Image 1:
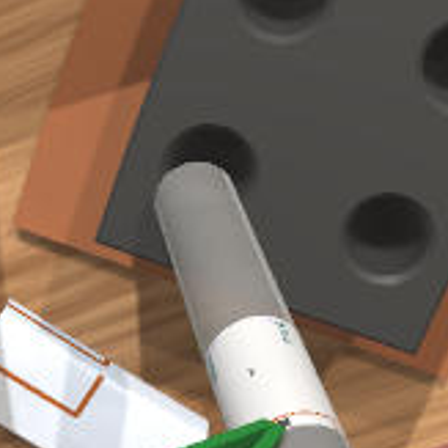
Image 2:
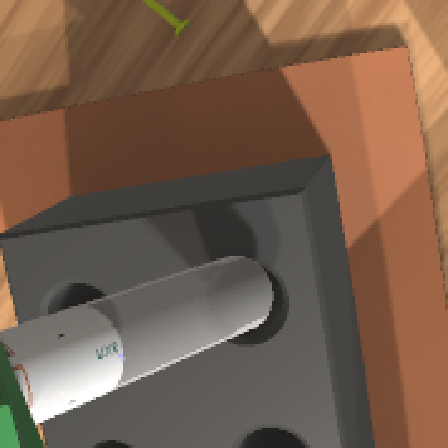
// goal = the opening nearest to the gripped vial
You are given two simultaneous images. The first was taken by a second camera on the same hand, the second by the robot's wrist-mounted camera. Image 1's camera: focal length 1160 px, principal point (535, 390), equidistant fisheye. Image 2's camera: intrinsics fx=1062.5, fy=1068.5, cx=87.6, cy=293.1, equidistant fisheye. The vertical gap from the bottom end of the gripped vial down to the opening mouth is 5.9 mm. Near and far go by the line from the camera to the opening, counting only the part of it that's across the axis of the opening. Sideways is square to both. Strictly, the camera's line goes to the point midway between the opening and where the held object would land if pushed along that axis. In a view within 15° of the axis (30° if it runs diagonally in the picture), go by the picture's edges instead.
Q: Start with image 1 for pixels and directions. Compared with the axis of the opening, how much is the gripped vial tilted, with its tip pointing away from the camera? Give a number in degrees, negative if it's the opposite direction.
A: -7.1

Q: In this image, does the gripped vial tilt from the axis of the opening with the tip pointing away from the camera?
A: no

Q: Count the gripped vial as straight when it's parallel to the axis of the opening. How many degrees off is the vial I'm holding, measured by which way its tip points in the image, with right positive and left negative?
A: -18.3°

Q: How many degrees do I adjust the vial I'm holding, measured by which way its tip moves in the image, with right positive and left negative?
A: 18.3°

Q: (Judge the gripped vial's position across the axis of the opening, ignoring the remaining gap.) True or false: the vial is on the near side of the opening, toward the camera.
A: False
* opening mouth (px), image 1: (209, 172)
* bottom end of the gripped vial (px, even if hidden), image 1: (193, 195)
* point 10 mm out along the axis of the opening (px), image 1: (205, 187)
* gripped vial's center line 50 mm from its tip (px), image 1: (249, 342)
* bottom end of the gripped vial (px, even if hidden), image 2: (242, 291)
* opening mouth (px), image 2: (243, 301)
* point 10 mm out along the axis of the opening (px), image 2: (234, 314)
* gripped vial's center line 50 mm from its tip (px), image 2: (100, 346)
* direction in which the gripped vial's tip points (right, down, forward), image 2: [0.62, -0.20, 0.76]
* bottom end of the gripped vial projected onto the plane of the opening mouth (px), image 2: (247, 284)
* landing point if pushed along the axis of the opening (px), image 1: (196, 186)
